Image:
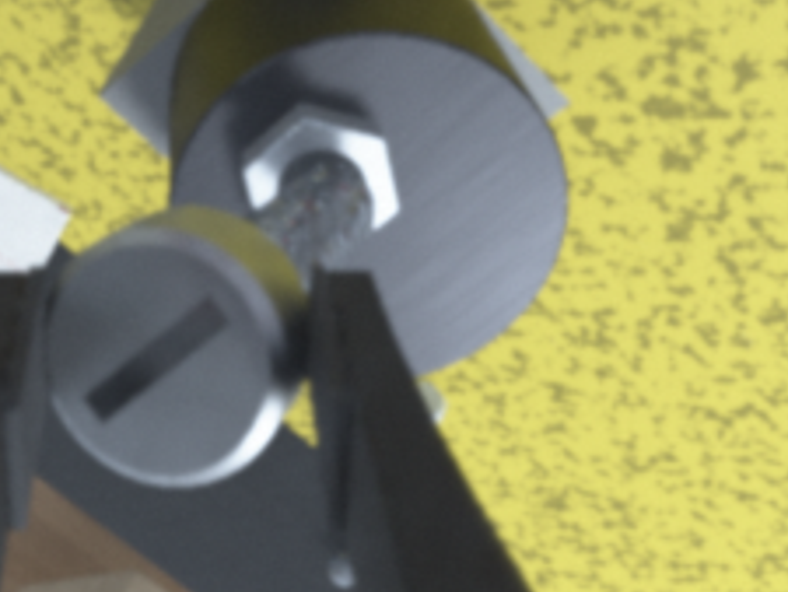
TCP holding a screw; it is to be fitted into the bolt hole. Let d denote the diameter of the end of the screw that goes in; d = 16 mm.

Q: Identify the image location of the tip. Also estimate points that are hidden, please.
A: (335, 205)
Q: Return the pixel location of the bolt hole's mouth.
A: (321, 191)
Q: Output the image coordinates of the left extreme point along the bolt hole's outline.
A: (276, 201)
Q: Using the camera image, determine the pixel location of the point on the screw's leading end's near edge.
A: (330, 166)
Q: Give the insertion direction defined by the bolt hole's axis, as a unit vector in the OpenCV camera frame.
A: [0.00, -0.38, 0.92]
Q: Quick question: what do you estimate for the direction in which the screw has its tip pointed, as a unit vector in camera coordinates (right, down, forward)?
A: [0.33, -0.09, 0.94]
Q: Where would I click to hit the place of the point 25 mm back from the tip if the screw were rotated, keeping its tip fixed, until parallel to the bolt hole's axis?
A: (352, 279)
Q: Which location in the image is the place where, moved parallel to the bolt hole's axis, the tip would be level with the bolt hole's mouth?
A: (331, 190)
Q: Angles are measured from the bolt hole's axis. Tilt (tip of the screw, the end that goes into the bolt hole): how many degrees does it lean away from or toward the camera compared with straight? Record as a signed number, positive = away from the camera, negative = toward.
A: 21.2°
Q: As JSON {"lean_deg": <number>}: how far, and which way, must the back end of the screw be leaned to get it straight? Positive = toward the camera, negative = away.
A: {"lean_deg": -21.2}
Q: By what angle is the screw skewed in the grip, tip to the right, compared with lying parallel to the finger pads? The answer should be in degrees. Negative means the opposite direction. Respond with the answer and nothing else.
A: 19.4
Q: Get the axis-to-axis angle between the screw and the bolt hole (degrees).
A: 25.7
